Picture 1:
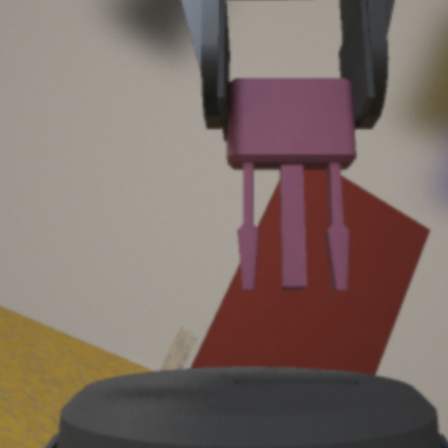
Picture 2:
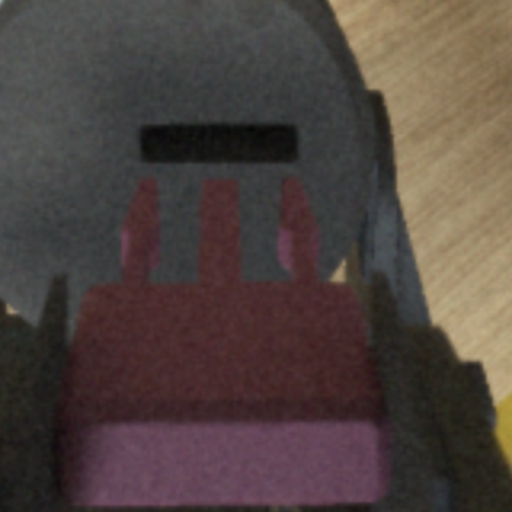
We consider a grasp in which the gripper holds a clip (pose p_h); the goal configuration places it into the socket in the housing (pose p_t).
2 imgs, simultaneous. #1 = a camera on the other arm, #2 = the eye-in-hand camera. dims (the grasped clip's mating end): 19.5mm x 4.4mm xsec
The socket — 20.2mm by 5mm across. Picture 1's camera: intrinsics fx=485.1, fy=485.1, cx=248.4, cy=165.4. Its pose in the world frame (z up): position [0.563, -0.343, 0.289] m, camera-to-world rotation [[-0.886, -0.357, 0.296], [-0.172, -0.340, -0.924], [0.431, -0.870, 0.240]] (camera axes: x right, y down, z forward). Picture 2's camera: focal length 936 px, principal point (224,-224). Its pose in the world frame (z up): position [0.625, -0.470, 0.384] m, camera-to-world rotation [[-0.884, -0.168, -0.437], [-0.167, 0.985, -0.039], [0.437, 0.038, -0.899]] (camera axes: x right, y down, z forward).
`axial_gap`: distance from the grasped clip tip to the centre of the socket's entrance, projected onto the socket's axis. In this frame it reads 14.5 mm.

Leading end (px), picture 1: (294,290)
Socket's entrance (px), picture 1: (296,382)
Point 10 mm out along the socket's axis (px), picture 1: (294,317)
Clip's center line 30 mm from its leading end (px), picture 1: (289,126)
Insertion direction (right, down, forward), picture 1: [0.00, 0.96, -0.29]
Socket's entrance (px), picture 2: (219,143)
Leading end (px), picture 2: (219,197)
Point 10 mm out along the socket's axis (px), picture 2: (219,179)
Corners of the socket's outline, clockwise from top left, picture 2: (138,124), (299,123), (299,162), (138,163)
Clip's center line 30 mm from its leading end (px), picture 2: (220,378)
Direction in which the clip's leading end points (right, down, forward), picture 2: [-0.01, -0.02, 1.00]
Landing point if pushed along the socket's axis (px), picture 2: (219,143)
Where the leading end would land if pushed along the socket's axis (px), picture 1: (296,382)
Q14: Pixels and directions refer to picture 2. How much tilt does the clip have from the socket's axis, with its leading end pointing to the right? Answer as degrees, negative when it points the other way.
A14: 0
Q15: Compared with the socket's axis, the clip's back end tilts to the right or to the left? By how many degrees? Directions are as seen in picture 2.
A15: 0 degrees
